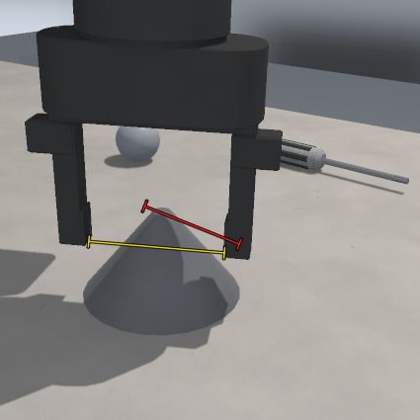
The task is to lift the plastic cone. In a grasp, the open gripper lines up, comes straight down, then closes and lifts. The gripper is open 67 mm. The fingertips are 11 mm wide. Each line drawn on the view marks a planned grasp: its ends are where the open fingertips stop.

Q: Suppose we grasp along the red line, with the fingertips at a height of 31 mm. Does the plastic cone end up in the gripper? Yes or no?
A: No
